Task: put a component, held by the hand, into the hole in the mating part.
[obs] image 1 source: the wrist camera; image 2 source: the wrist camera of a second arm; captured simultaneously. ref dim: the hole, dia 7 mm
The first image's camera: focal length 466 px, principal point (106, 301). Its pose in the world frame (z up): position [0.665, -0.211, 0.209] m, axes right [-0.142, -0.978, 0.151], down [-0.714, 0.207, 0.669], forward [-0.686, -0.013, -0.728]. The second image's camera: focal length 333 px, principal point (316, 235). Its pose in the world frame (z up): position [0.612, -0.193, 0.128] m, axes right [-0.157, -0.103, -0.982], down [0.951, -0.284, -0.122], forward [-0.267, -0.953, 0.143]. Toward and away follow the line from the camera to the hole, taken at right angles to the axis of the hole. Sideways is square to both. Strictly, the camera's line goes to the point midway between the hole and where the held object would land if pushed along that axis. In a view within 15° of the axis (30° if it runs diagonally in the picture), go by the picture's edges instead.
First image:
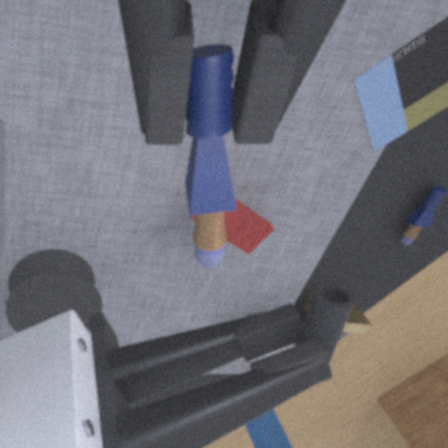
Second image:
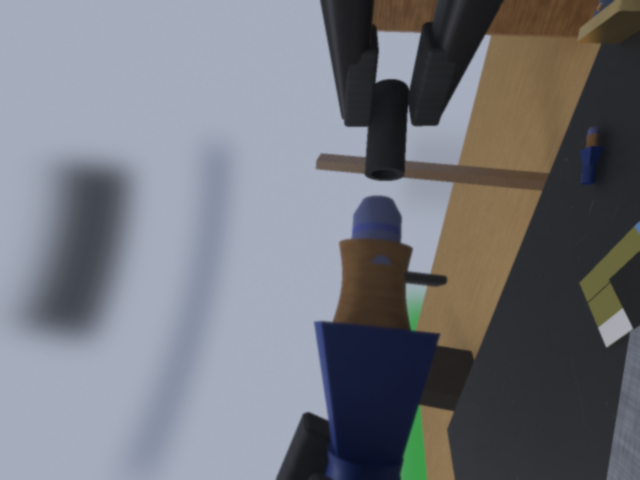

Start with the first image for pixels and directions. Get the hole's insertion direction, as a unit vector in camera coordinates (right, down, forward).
[0.03, 0.77, 0.64]

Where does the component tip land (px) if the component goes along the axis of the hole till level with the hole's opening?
(201, 318)

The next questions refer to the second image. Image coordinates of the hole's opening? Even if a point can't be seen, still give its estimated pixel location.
(384, 174)

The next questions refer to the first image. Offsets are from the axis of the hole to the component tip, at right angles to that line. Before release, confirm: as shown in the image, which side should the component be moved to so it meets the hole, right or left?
Right

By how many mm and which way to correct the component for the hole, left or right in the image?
30.8 mm right

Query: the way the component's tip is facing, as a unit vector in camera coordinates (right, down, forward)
[0.15, 0.75, 0.64]

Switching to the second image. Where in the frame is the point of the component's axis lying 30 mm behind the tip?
(365, 437)

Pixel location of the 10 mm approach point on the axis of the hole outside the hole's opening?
(382, 211)

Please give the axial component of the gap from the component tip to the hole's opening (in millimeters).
17.9 mm

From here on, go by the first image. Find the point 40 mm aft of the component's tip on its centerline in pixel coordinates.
(208, 82)

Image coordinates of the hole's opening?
(334, 295)

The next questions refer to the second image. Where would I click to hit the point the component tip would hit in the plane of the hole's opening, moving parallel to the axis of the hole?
(385, 87)

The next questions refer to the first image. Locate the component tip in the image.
(209, 262)

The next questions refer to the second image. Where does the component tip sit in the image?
(378, 201)

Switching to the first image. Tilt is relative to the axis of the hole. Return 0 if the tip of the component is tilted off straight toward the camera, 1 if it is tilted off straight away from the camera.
1

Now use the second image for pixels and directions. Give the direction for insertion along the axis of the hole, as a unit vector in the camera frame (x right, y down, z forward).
[0.09, -0.98, 0.15]

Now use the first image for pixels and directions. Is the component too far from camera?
No

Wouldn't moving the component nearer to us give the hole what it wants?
No
